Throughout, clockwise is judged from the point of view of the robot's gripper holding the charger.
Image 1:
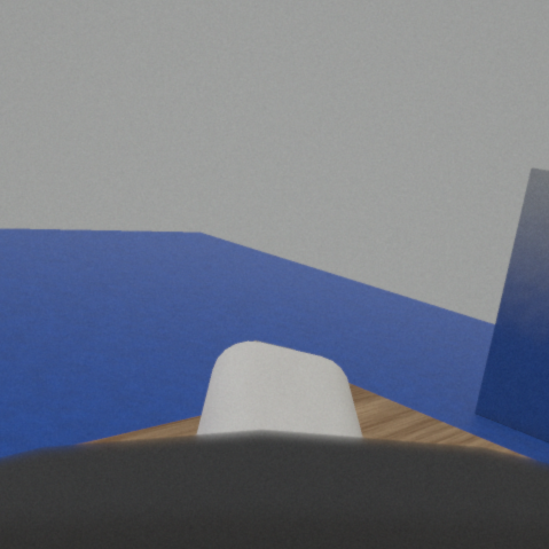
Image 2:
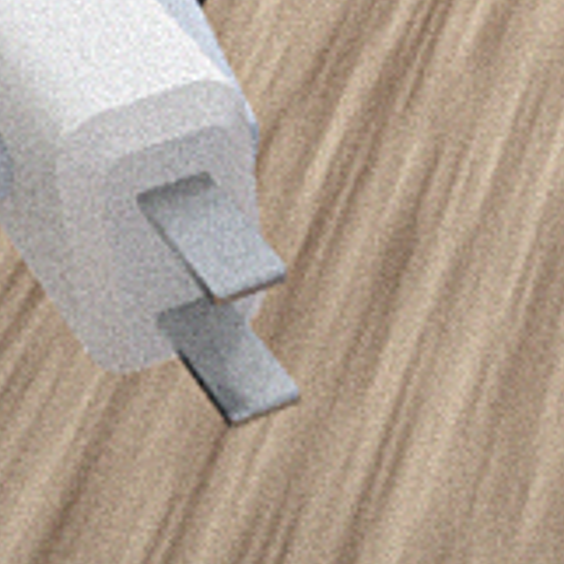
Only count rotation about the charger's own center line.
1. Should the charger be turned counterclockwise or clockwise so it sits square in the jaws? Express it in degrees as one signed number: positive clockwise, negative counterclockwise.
-14
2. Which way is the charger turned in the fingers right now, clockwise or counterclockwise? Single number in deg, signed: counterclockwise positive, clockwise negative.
-14
